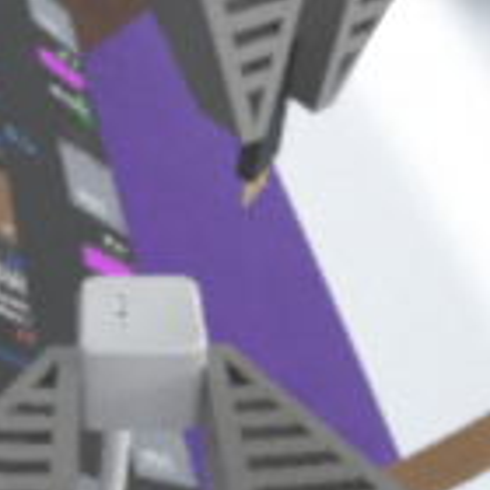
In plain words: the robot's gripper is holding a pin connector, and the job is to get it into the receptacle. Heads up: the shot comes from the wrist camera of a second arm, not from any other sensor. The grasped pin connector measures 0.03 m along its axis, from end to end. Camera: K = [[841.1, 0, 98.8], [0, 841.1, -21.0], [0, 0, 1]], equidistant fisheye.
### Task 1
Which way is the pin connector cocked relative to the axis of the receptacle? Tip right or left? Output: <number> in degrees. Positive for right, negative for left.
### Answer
-3
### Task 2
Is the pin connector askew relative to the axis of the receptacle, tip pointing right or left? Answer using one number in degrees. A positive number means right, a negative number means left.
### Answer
-3
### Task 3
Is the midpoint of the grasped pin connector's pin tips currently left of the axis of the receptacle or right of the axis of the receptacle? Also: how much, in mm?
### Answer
21 mm right
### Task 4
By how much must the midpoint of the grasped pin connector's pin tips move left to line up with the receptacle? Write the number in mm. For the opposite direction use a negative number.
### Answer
21
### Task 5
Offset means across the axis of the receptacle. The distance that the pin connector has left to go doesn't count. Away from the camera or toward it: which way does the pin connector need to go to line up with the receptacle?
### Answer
toward
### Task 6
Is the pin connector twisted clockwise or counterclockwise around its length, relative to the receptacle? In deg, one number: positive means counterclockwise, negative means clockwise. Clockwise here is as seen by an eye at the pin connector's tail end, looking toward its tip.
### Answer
-34
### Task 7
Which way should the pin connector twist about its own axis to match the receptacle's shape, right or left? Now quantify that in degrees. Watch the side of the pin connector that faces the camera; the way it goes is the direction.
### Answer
34° right
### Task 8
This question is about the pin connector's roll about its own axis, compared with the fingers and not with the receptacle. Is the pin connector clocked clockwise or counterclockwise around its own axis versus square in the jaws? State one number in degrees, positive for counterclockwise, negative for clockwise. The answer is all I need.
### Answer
23
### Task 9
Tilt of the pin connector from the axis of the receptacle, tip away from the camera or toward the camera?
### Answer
Away
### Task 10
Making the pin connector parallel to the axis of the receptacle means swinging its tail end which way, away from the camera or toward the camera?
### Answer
Away
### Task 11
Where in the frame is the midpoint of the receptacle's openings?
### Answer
(120, 308)
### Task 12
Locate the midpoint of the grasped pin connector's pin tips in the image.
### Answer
(253, 194)
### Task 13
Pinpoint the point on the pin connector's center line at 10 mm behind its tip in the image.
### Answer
(260, 149)
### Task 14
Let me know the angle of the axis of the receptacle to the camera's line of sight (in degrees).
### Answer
54
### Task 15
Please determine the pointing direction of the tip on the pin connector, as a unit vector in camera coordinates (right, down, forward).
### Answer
[-0.04, 0.91, 0.41]
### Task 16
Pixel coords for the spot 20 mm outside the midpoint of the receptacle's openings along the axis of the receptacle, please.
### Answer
(122, 198)
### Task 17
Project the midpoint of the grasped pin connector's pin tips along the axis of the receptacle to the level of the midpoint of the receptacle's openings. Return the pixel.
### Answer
(249, 231)
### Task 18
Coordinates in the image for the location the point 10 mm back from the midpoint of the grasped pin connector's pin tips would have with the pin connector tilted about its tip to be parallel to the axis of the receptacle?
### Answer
(257, 143)
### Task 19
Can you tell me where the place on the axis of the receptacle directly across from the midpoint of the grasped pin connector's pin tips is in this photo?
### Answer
(121, 268)
